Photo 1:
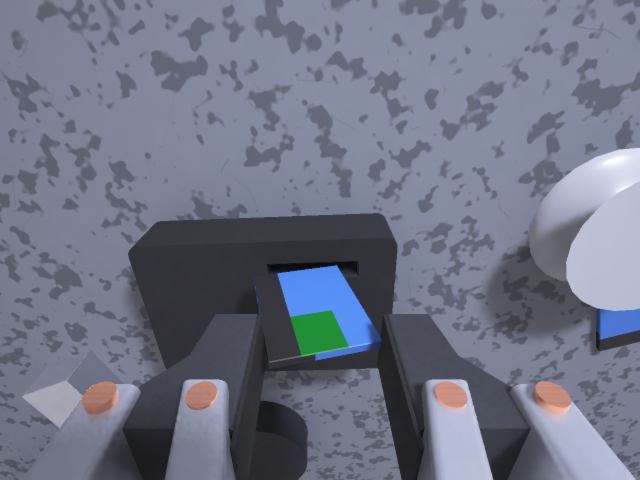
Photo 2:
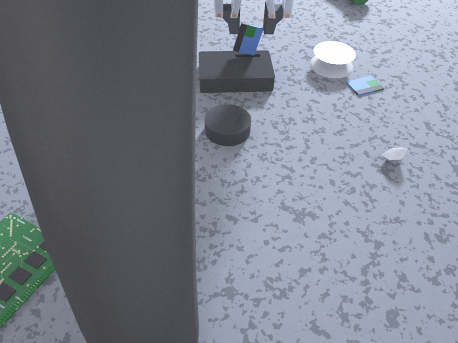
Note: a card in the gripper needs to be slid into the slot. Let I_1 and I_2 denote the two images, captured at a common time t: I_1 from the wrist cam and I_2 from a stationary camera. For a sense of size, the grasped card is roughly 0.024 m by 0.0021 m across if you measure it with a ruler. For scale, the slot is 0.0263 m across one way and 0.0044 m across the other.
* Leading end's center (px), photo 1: (296, 273)
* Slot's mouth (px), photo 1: (312, 270)
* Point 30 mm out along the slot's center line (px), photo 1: (311, 346)
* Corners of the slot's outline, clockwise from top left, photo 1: (266, 265), (357, 262), (356, 275), (268, 278)
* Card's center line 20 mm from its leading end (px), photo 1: (313, 317)
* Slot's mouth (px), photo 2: (247, 55)
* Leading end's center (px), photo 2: (243, 52)
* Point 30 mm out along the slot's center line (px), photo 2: (249, 30)
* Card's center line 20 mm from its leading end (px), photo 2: (249, 36)
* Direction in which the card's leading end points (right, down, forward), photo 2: [-0.26, 0.67, 0.69]
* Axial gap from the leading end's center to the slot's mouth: 3.0 mm
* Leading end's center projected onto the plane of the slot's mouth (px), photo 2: (243, 55)
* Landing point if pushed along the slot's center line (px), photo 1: (296, 267)
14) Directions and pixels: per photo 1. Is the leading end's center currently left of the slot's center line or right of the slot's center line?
Left
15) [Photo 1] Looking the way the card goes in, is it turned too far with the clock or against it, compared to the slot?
With it
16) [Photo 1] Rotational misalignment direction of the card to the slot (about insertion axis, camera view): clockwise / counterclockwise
clockwise
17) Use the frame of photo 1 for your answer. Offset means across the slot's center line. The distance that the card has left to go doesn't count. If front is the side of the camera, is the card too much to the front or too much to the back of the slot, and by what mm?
Too much to the front, 0.7 mm.
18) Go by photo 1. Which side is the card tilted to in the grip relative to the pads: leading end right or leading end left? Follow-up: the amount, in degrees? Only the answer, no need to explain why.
Left, 14.1 degrees
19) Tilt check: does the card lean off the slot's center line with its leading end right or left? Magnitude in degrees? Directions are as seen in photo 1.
Left, 14.0 degrees
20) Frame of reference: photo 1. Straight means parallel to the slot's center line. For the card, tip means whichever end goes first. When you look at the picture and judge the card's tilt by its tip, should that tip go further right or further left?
The tip should go further right.
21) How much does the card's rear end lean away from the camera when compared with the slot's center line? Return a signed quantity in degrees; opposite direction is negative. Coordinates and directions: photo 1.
-2.0
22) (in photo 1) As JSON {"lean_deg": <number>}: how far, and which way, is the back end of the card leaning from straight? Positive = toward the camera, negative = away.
{"lean_deg": 2.0}
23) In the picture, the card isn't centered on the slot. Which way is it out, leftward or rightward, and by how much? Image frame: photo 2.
Leftward, 4.6 mm
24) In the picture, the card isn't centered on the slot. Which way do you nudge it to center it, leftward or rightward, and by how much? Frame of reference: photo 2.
Rightward, 4.6 mm
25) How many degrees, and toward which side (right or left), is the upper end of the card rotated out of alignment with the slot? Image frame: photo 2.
13.9° to the right
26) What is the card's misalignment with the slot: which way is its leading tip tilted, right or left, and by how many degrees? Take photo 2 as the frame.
Left, 13.9 degrees
